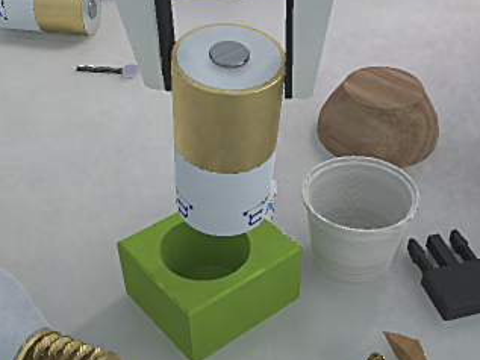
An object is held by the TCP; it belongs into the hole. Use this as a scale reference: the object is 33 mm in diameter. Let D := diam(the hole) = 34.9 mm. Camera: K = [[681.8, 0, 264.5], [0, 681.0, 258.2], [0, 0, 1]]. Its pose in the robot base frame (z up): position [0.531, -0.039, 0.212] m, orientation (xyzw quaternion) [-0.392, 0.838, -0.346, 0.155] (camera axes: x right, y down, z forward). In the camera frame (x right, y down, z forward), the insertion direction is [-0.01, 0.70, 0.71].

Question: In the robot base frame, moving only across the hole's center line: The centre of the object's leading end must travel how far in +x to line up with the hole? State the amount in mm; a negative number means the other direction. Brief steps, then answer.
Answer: Move right ≈ -7.4 mm, along [-0.57, -0.82, 0.00]
Move away from the camera ≈ 2.2 mm, along [0.82, -0.57, 0.00]
x: -7.4 × -0.57 + 2.2 × 0.82 = 6.0 mm
Answer: 6.0
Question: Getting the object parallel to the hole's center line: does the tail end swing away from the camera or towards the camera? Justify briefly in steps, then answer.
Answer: If it were straight, the object would be seen about 50° from end-on
It's seen about 42° from end-on
Its tail end leans 50 - 42 = 8° towards the camera, so its leading end points away from the camera
Answer: away
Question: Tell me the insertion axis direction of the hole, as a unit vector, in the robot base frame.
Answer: [0.00, 0.00, -1.00]
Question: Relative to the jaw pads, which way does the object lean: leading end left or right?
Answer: left
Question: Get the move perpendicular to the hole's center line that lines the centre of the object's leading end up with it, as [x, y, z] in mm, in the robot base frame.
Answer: [6.0, 4.8, 0.0]
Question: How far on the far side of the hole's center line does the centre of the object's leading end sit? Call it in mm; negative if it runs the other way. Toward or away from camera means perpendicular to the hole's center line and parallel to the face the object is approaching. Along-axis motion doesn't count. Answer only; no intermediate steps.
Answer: -2.2
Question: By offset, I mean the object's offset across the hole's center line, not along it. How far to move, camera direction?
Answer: 2.2 mm away from the camera.
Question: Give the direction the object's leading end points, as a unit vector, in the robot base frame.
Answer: [0.14, -0.03, -0.99]
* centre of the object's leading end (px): (222, 200)
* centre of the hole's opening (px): (205, 247)
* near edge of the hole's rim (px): (206, 280)
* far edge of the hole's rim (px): (203, 217)
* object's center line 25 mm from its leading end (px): (225, 149)
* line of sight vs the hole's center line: 46 degrees
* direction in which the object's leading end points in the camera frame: [-0.08, 0.61, 0.79]
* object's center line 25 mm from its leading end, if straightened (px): (220, 142)
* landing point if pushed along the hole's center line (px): (224, 250)
